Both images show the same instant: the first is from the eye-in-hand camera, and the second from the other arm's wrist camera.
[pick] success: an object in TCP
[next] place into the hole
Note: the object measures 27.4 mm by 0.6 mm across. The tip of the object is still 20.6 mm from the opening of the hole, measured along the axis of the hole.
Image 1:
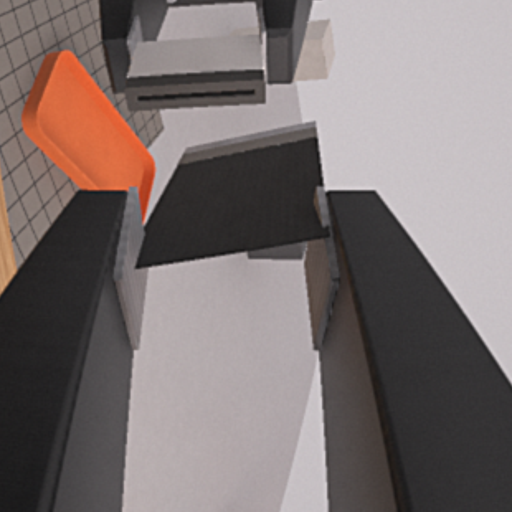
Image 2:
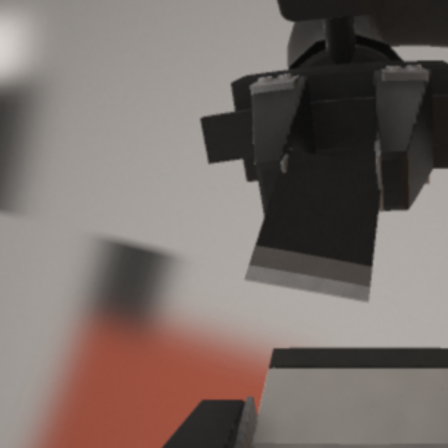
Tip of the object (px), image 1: (250, 135)
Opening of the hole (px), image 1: (195, 95)
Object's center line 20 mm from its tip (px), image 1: (241, 171)
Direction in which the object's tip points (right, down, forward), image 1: [0.13, -0.36, 0.92]
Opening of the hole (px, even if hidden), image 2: (364, 362)
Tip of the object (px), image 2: (306, 290)
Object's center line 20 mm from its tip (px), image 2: (320, 226)
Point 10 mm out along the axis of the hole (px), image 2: (364, 330)
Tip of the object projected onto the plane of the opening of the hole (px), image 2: (295, 348)
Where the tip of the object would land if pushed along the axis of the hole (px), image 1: (247, 81)

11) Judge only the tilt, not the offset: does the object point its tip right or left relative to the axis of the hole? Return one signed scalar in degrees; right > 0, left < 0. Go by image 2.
-3

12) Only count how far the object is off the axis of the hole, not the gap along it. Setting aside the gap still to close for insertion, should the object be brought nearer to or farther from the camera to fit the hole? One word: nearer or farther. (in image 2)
farther

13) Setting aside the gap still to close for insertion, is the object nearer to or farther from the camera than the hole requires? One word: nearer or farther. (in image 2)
nearer

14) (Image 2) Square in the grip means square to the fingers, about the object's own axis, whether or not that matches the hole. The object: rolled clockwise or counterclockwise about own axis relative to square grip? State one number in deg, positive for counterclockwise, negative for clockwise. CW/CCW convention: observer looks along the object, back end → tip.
15

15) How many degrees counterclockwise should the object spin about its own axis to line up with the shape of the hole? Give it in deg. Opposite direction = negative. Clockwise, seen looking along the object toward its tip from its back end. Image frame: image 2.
-12

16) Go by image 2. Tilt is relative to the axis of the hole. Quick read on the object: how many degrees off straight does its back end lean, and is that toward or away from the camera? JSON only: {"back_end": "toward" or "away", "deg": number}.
{"back_end": "toward", "deg": 21}

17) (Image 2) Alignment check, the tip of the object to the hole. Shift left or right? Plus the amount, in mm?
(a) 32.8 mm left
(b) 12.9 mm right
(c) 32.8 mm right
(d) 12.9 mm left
b

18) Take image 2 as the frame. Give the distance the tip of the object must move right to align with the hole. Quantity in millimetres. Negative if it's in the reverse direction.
12.9

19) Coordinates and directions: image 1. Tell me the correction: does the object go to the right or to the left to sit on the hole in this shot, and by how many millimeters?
To the left, 12.3 millimeters

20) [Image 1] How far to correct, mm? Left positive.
12.3 mm
